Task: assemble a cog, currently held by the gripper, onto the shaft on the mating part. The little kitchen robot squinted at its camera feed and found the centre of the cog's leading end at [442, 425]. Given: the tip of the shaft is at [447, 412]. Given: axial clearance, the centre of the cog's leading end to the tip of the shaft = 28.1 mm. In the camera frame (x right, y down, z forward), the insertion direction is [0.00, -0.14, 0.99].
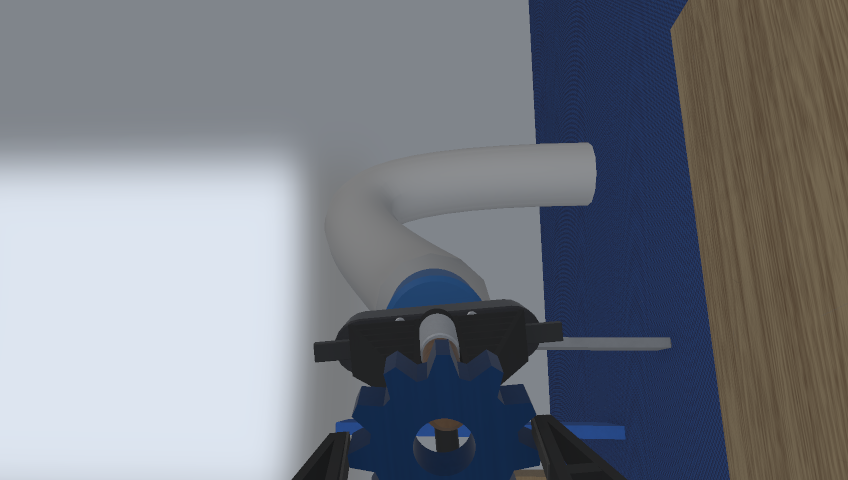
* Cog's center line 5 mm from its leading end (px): [443, 436]
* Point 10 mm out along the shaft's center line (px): [449, 429]
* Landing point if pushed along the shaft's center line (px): [438, 379]
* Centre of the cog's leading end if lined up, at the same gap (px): [453, 465]
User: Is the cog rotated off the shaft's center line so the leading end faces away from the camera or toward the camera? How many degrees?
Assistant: 2° toward
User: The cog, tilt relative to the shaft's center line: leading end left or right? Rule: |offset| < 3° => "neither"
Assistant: neither
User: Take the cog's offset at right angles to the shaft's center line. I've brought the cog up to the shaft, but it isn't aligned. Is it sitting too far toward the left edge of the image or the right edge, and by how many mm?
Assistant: The left edge, 2 mm
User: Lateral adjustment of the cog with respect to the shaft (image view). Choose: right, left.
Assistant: Right
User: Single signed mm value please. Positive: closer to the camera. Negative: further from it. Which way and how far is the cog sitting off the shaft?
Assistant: 10
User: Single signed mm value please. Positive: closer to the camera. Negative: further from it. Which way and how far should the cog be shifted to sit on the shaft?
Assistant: -10
